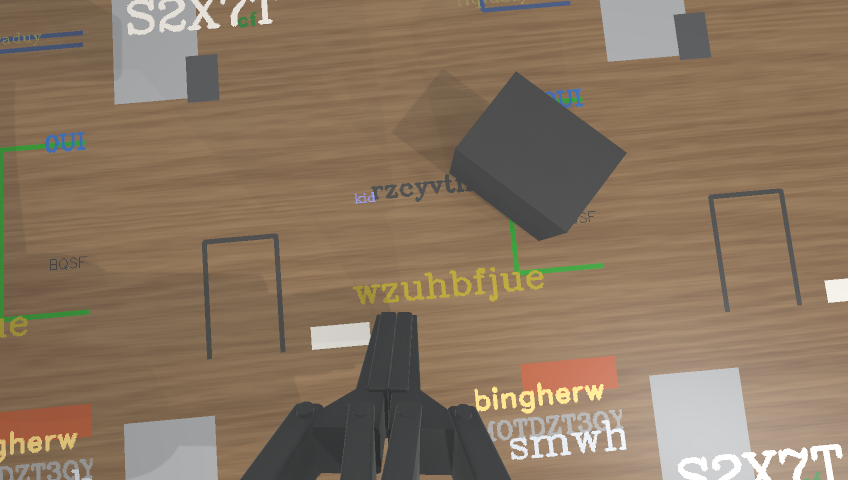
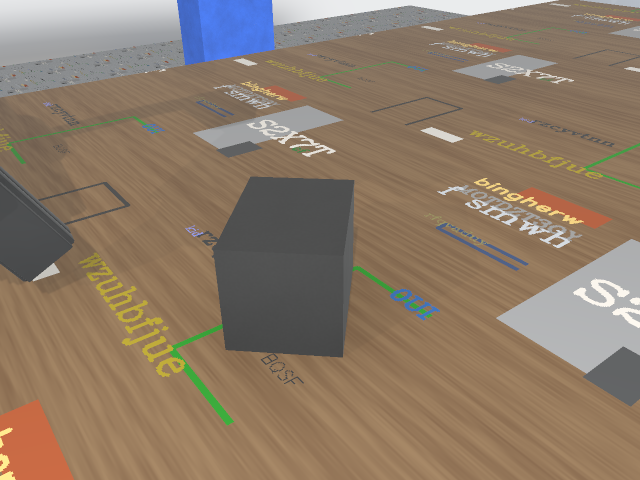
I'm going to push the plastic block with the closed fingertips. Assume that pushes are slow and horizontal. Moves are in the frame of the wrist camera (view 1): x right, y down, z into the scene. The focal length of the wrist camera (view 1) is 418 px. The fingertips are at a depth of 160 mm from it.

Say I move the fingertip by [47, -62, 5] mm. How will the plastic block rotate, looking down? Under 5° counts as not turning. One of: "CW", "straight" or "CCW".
straight
